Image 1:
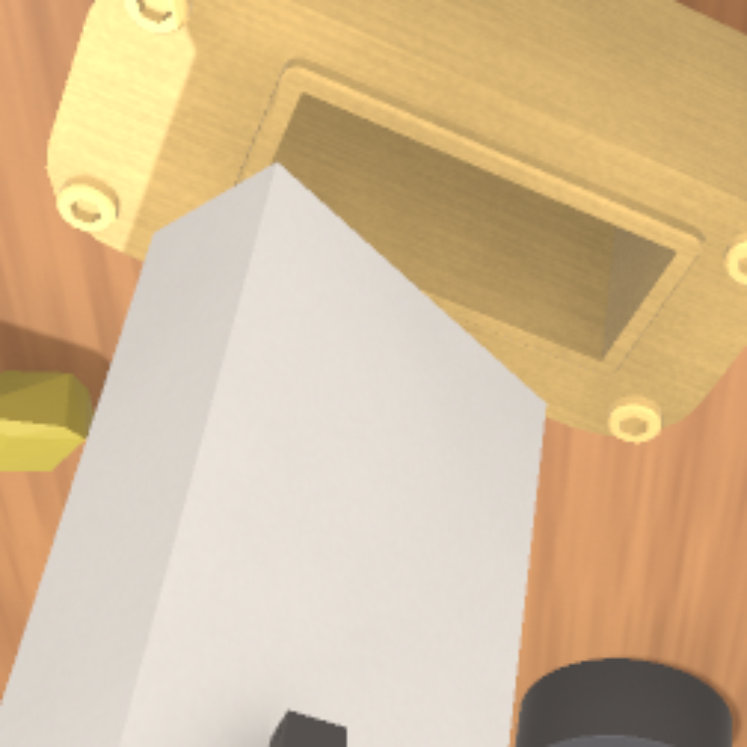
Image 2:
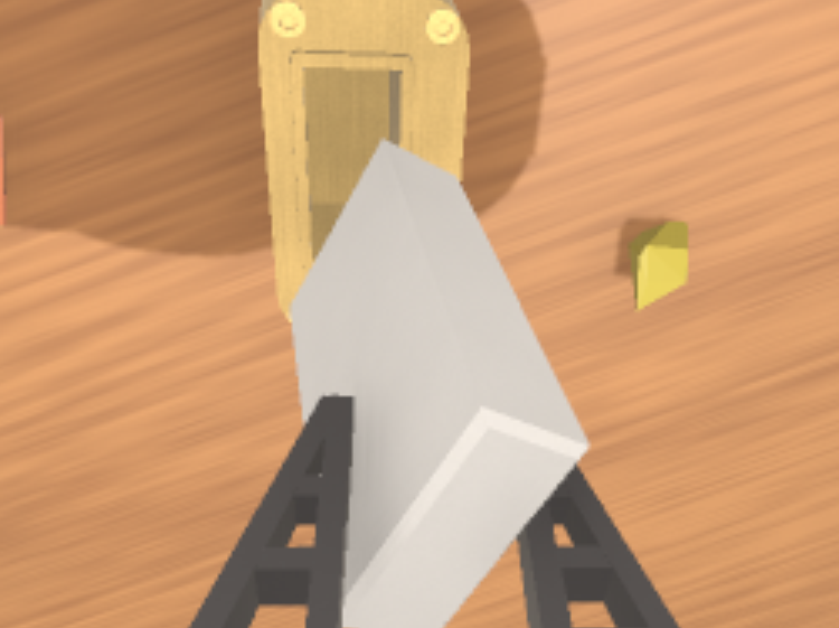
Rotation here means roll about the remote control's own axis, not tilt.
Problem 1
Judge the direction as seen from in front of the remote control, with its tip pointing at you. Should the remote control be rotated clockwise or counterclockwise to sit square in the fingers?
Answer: Clockwise
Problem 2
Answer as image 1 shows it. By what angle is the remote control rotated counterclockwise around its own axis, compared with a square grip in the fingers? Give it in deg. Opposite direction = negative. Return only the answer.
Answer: -27.9
